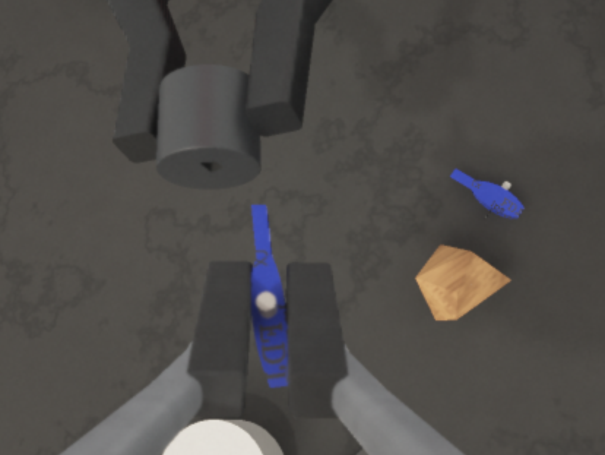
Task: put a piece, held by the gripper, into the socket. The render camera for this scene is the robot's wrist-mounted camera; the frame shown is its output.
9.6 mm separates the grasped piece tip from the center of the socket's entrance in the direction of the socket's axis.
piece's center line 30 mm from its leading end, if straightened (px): (263, 362)
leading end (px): (259, 209)
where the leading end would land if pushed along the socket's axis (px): (258, 165)
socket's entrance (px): (212, 166)
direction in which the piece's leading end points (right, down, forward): [-0.11, -0.84, 0.53]
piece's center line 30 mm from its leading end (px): (275, 356)
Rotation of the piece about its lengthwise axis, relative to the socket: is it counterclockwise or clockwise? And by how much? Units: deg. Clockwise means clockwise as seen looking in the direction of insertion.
Unclear from this view: probably between 37° clockwise and 7° clockwise. I'd look again from closer, or from another side.
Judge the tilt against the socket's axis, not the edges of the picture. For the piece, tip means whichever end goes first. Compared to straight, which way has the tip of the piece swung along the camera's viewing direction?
Away from the camera
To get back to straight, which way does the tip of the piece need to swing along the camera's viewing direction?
Toward the camera
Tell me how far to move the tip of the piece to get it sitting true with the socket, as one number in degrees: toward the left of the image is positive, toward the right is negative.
-4°
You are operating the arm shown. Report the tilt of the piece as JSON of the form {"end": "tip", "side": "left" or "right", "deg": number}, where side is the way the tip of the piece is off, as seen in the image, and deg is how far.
{"end": "tip", "side": "left", "deg": 4}
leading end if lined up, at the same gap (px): (212, 209)
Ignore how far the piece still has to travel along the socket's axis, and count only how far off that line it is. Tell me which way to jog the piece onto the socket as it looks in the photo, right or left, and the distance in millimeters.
Left, 9.5 millimeters
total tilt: 9°
